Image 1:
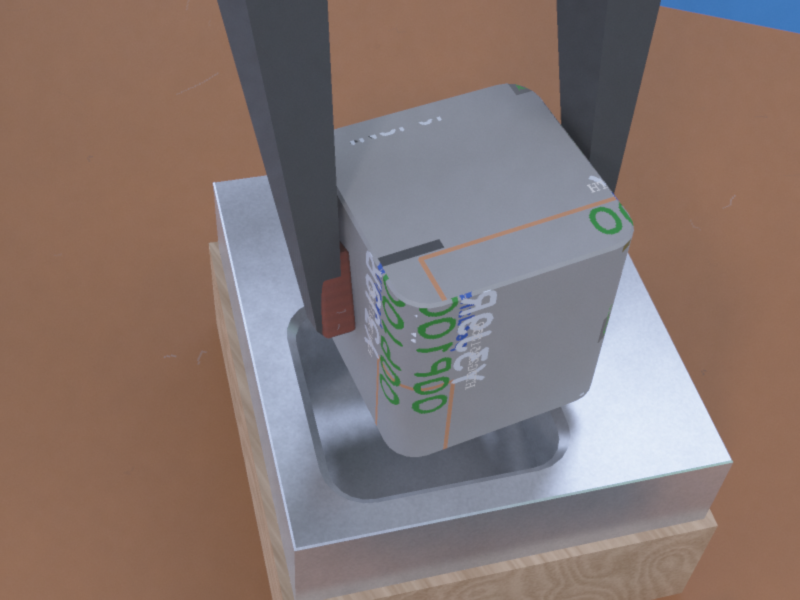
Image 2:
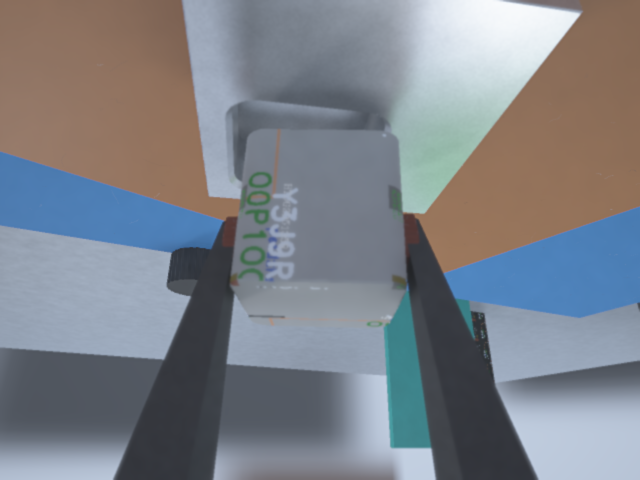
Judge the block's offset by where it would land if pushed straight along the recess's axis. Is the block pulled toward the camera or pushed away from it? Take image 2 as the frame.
pulled
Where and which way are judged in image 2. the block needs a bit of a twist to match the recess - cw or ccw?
cw
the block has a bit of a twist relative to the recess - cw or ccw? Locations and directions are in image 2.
ccw
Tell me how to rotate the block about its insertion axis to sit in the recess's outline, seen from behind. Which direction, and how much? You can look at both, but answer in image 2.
Clockwise, 9 degrees
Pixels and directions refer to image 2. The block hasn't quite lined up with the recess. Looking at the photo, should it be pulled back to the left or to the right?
It should be pulled back to the left.
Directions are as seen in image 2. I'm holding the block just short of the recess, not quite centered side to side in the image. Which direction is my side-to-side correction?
Leftward.
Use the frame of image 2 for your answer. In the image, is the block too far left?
No
